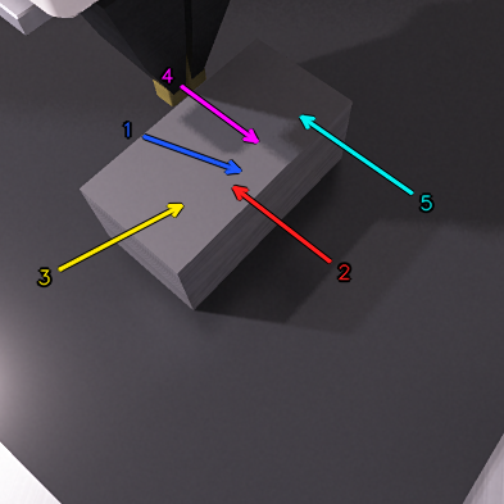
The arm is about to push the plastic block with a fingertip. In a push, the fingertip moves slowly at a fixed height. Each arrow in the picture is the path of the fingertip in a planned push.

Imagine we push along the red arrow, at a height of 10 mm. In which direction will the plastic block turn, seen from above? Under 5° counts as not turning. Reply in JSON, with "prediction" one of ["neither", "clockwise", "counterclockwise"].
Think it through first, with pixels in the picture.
The push goes from [329, 261] to [234, 188].
In the picture, it goes mostly left.
The center of mass is at [225, 171]. Projected to the push's height, it's at [227, 181].
The push's line passes through the center of mass.
Pushing left, through the center of mass, slides it with almost no turn.
Answer: {"prediction": "neither"}
